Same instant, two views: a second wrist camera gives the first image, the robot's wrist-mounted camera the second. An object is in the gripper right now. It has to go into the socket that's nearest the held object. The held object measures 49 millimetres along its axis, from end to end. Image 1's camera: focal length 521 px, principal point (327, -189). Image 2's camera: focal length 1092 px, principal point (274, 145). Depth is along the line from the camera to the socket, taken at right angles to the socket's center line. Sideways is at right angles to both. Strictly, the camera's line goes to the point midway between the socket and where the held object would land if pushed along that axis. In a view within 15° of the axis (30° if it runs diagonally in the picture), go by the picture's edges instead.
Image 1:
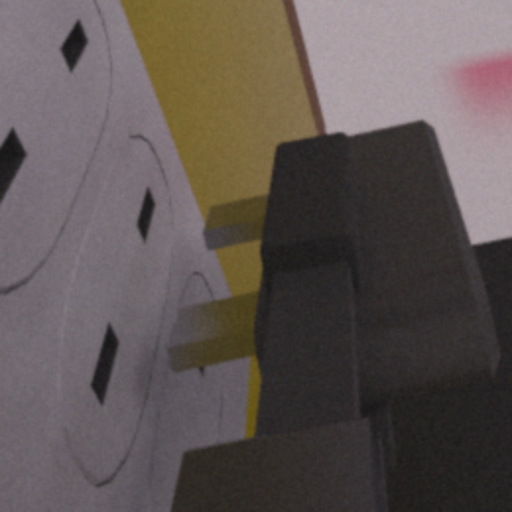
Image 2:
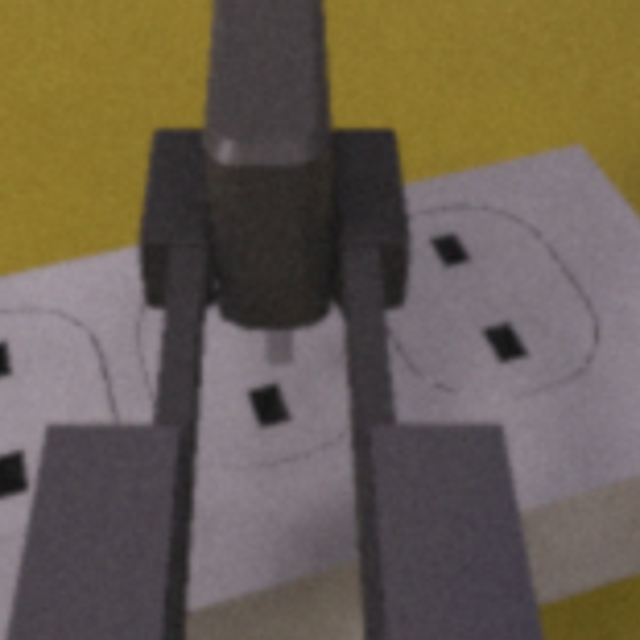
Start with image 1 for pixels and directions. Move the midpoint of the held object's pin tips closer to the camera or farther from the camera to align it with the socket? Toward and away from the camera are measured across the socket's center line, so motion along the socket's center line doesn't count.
closer
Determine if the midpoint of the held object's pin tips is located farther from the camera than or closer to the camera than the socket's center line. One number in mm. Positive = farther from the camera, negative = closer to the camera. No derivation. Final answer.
+6.4
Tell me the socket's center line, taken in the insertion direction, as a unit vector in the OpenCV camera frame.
[-0.98, 0.21, 0.01]
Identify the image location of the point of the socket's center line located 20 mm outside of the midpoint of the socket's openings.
(242, 256)
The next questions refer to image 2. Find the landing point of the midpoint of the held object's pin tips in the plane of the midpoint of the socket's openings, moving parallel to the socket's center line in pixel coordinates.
(281, 331)
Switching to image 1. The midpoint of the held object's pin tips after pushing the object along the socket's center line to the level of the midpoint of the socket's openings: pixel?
(143, 287)
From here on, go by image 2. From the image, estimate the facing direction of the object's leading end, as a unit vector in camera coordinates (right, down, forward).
[0.04, 0.76, 0.65]
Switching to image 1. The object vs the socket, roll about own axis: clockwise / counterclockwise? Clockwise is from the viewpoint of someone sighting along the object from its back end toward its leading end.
clockwise
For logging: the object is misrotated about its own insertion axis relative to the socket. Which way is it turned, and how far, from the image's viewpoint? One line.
clockwise 17 degrees
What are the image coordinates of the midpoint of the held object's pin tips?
(192, 277)
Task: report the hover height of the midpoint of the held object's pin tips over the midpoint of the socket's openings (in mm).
9.0 mm
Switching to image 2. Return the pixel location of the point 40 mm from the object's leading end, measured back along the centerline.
(270, 99)
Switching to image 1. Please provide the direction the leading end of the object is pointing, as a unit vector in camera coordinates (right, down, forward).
[-0.98, 0.22, 0.01]
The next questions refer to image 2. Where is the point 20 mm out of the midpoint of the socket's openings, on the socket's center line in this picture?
(244, 267)
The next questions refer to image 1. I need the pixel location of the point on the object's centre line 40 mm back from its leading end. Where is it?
(410, 230)
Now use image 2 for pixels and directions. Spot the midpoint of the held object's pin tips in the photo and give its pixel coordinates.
(280, 295)
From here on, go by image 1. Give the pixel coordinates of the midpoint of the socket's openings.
(128, 279)
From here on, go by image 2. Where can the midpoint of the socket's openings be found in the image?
(249, 351)
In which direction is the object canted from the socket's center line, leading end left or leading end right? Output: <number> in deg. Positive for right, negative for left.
+1
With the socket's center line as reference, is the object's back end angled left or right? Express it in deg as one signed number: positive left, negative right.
+1
